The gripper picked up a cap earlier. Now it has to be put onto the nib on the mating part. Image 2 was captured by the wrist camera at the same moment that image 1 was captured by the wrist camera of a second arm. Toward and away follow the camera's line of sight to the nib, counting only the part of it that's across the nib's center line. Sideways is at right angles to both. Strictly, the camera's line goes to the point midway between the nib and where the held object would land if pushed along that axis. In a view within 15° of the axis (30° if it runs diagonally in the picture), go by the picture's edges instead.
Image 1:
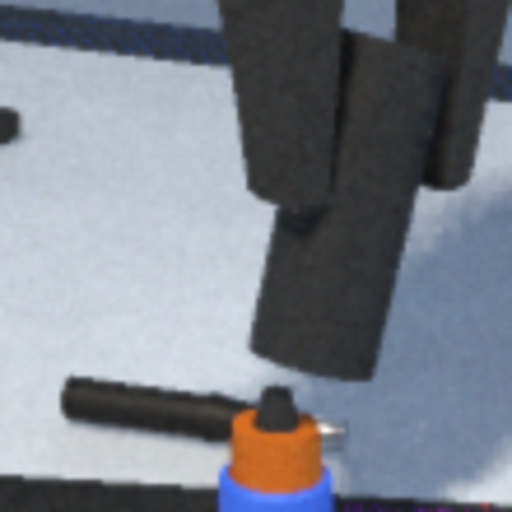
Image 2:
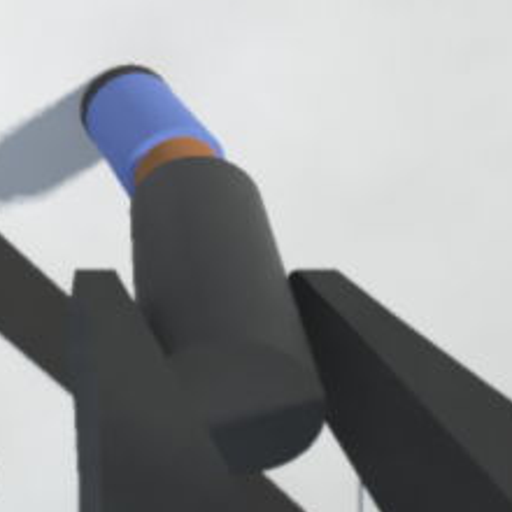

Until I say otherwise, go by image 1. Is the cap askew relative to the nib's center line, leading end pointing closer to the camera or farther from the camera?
Closer
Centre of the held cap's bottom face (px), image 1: x=310, y=363
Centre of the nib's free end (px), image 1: x=276, y=390
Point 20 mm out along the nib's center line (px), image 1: x=277, y=253
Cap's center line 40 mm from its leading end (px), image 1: x=375, y=75
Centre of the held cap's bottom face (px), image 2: x=194, y=210
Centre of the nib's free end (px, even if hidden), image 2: x=205, y=213
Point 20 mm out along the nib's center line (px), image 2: x=261, y=286
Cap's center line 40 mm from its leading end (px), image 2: x=225, y=383
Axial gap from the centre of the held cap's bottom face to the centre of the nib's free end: 4 mm
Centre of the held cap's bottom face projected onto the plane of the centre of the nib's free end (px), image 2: x=184, y=196
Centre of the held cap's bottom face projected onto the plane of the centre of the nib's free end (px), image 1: x=310, y=391
